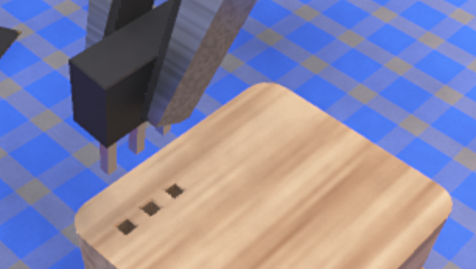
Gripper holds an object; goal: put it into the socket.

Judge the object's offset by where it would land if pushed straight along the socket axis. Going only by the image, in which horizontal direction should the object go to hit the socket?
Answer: Rightward

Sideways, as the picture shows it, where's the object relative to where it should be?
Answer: Too far left

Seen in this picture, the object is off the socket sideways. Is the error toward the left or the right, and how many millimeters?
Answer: Toward the left, 2.1 mm

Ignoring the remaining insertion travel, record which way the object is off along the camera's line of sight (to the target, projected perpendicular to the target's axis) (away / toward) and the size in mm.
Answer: Toward, 1.7 mm

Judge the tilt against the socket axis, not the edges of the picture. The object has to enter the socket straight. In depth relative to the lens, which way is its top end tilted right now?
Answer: Toward the lens

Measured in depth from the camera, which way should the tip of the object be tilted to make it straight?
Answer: Toward the camera

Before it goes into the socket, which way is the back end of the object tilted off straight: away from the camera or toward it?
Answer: The back end is tilted 5.9° toward the camera.

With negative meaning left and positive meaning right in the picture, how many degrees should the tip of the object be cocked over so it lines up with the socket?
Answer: 5.1°
